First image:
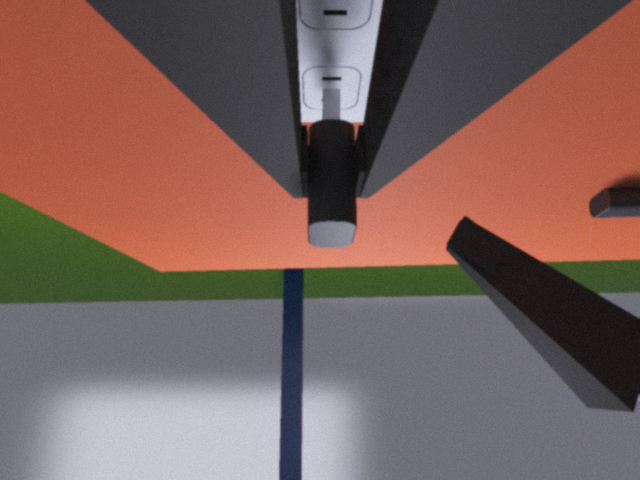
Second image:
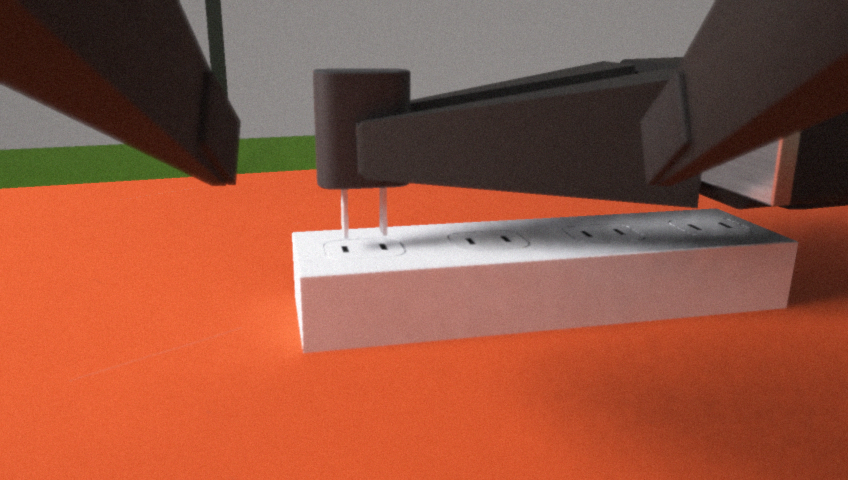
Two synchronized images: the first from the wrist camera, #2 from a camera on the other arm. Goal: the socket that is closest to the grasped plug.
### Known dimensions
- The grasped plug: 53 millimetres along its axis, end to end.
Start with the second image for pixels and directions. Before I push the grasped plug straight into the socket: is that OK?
Yes. It's lined up and straight, so slide it straight in.

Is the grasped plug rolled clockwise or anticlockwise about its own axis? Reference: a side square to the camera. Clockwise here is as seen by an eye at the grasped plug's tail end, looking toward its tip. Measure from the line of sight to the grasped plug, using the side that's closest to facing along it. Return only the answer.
Anticlockwise

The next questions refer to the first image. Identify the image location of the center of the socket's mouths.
[331, 89]

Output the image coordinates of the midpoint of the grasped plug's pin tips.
[330, 99]

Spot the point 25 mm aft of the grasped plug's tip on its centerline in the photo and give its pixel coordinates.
[331, 160]

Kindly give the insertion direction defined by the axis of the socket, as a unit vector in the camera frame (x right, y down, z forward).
[0.00, -0.95, 0.30]

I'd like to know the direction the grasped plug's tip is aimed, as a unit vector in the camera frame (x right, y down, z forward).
[0.01, -0.95, 0.30]

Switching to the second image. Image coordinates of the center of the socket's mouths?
[364, 247]

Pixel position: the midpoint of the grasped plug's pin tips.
[364, 234]

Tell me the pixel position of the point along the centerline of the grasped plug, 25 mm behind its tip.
[363, 159]

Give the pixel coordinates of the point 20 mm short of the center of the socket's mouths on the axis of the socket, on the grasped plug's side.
[363, 189]

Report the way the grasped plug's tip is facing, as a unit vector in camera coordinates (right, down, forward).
[-0.01, 0.95, 0.30]

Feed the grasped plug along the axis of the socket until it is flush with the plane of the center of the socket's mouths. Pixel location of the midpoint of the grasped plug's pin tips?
[364, 247]

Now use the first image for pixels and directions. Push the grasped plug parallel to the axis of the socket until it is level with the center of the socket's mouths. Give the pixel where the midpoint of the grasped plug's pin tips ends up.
[330, 89]

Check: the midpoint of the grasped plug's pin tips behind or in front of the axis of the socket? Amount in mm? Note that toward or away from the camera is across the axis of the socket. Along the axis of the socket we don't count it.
0.2 mm in front

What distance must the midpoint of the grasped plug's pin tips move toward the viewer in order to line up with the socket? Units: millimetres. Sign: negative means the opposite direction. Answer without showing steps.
-0.2
